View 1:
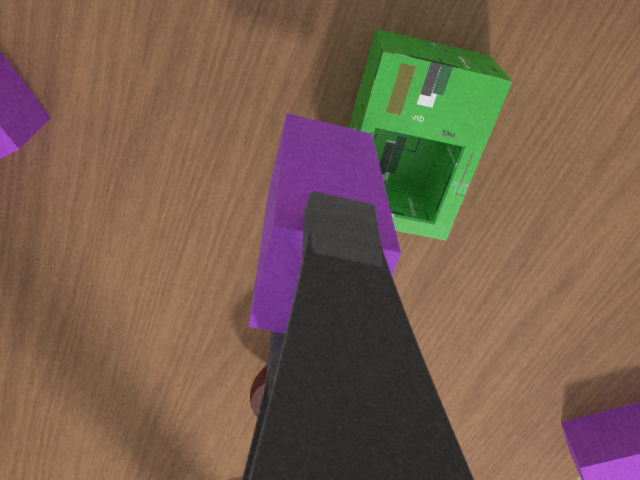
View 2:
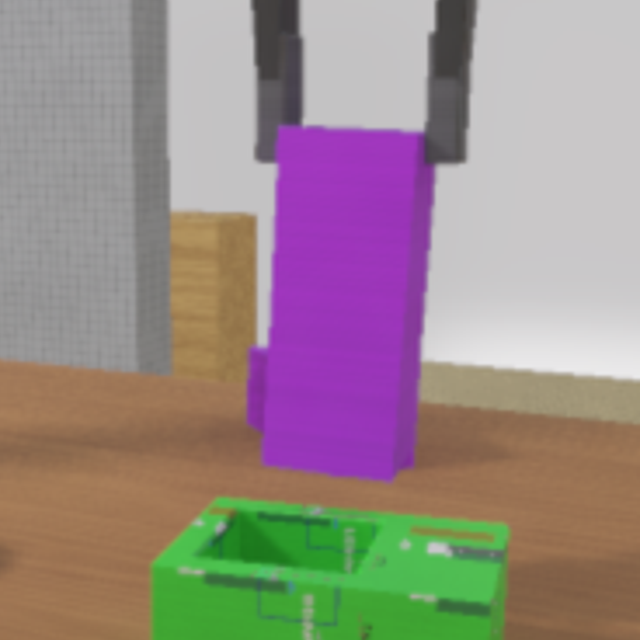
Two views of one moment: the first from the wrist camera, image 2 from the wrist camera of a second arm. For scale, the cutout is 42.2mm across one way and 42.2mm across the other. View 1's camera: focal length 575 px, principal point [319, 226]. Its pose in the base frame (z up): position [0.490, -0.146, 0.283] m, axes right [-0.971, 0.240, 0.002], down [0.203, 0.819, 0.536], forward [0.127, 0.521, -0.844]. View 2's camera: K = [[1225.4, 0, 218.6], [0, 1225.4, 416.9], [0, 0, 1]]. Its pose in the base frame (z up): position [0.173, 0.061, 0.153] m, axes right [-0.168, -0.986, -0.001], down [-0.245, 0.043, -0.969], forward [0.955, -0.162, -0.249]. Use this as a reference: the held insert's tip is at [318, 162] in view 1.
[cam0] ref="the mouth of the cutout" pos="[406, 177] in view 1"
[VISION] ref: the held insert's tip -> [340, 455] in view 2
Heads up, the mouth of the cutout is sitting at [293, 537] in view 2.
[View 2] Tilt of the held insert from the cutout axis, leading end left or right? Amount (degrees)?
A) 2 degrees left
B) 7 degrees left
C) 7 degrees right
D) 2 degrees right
A
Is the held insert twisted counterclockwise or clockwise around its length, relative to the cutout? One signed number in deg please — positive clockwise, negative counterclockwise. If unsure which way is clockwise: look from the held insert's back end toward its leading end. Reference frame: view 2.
1
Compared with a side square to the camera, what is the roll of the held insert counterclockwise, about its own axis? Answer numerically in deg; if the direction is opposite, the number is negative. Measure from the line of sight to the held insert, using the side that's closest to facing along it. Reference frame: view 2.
-12
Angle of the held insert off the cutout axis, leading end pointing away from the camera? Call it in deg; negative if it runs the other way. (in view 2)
0
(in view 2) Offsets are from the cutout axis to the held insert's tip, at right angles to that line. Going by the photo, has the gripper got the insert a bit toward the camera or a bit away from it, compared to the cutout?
A bit away from the camera, 41.8 mm.
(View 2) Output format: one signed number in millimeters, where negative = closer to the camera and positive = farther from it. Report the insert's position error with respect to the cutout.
41.8
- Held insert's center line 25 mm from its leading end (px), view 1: [319, 187]
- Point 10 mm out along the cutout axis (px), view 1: [408, 188]
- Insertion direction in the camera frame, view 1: [0.00, -0.54, 0.84]
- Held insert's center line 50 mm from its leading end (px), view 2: [351, 291]
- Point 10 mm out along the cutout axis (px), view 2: [293, 502]
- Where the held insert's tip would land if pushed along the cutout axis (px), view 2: [339, 491]
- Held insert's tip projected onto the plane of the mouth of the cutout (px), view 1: [318, 152]
